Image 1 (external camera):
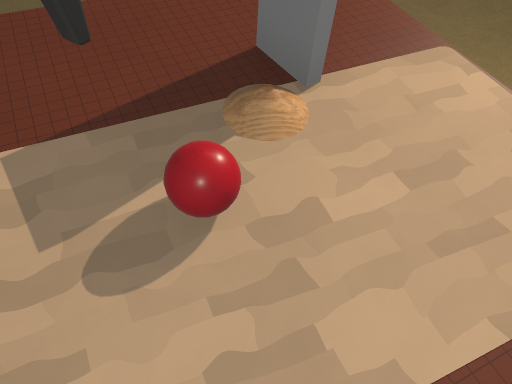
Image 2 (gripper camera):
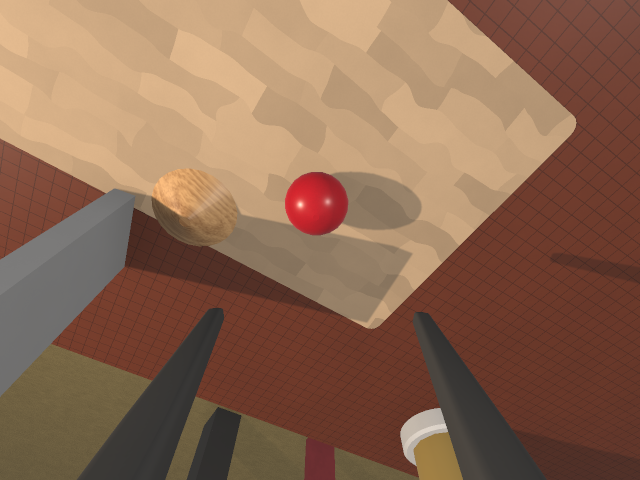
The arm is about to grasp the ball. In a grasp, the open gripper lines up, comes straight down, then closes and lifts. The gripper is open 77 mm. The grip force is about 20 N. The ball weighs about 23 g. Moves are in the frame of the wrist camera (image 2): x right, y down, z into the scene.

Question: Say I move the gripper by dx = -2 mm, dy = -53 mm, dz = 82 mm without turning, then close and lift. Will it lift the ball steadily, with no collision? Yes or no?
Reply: Yes

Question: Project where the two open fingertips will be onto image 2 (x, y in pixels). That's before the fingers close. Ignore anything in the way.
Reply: (257, 205) and (374, 207)

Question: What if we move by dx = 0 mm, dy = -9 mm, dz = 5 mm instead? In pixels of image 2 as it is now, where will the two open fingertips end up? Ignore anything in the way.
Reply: (226, 288) and (410, 292)

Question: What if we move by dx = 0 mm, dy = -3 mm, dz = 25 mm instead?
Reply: (238, 296) and (398, 299)
